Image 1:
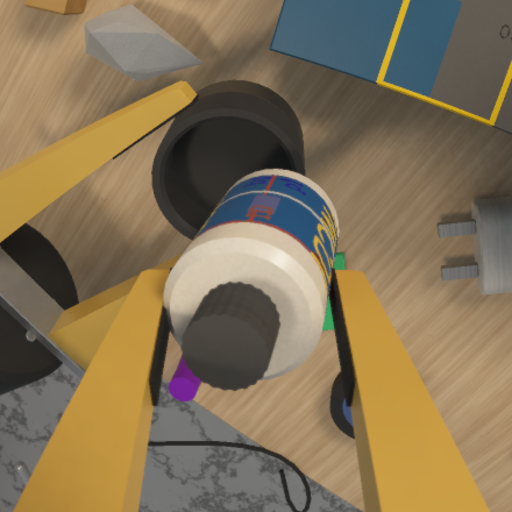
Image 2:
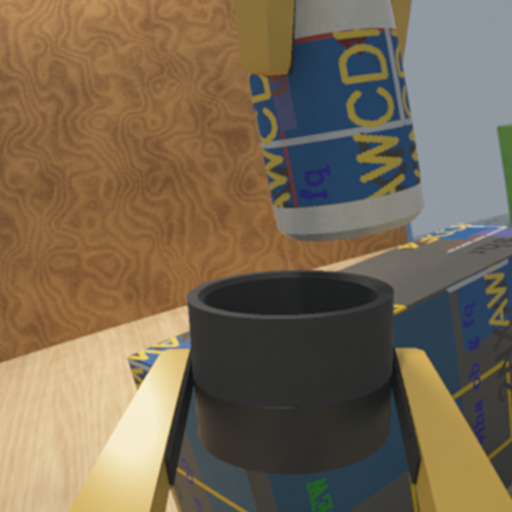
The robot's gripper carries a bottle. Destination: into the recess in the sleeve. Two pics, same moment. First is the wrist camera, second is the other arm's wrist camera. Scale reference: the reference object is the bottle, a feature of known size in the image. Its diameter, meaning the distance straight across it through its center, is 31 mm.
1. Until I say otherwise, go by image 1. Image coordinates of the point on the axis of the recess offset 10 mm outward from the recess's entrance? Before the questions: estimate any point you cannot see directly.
x=224, y=198
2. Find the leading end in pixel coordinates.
x=278, y=225
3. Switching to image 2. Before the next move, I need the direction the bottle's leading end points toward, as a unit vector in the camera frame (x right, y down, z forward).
[0.19, 0.91, 0.36]
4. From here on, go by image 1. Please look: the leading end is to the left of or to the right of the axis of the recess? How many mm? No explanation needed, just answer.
right, 14.5 mm
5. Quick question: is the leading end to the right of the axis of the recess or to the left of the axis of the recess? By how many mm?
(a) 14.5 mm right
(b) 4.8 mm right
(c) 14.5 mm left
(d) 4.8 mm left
a
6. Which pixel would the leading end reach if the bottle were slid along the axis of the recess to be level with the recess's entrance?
x=279, y=204
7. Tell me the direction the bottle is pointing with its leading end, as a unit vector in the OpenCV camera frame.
[0.18, -0.44, 0.88]
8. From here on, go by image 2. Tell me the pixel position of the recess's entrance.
x=290, y=290
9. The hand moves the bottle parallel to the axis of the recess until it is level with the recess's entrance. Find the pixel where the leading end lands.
x=352, y=280
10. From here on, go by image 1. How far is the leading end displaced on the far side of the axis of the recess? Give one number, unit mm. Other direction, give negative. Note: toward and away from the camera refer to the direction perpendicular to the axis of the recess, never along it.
4.5
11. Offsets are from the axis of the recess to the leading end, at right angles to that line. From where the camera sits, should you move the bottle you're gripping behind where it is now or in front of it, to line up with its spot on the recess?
In front
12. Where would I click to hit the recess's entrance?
x=227, y=182
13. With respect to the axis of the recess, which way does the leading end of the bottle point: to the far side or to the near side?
far side
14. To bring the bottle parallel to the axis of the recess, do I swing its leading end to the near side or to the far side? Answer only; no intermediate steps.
near side
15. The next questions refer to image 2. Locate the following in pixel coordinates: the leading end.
x=352, y=224
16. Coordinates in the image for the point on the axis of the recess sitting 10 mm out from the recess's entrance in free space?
x=288, y=241
